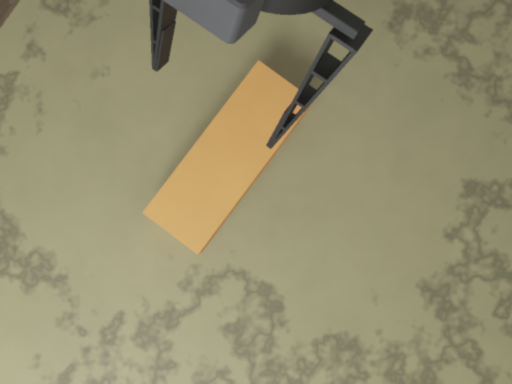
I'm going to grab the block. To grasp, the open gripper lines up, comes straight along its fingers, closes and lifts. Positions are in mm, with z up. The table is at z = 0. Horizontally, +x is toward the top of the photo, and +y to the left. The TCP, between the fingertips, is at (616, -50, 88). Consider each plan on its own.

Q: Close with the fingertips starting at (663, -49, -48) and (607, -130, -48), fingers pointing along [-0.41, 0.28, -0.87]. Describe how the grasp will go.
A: A finger hits the table on the way in.

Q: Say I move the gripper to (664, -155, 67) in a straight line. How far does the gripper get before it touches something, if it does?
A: All the way

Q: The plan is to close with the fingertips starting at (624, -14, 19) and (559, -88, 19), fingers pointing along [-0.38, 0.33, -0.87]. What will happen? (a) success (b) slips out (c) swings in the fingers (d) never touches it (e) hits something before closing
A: a

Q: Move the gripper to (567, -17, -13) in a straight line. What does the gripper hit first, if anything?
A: The block

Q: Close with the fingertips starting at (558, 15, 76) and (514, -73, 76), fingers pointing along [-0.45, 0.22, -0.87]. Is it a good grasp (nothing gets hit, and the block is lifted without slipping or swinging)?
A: No

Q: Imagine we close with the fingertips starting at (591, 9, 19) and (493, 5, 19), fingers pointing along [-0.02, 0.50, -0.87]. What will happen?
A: It slips out as the fingers close.
